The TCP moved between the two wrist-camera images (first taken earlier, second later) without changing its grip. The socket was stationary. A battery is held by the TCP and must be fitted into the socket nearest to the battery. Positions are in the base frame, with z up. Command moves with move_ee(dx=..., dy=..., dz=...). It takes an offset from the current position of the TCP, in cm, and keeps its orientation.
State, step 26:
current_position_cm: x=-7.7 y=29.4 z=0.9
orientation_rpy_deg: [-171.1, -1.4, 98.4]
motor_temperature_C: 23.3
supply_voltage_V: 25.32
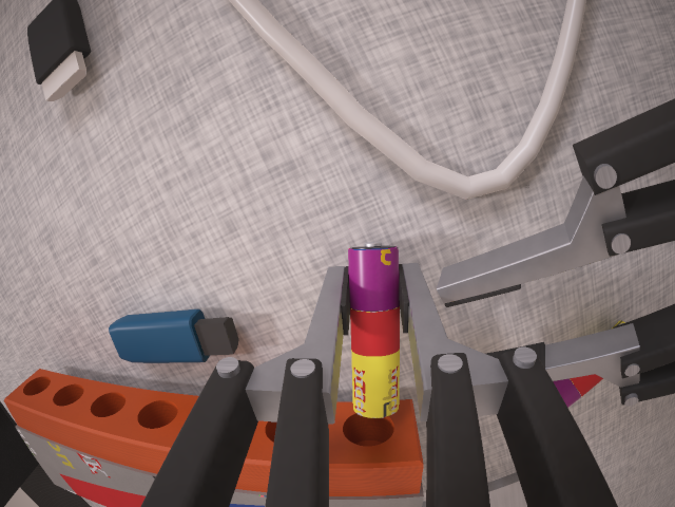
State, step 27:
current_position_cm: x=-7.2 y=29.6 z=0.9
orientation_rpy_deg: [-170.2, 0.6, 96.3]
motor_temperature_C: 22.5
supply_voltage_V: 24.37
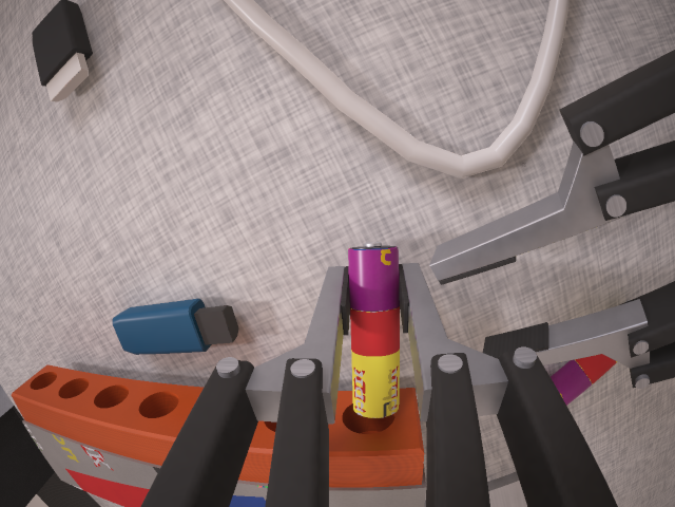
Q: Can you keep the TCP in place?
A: move_ee(dx=0.0, dy=0.0, dz=0.0)

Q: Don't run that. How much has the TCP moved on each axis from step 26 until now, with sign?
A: x=0.5 y=0.2 z=0.0
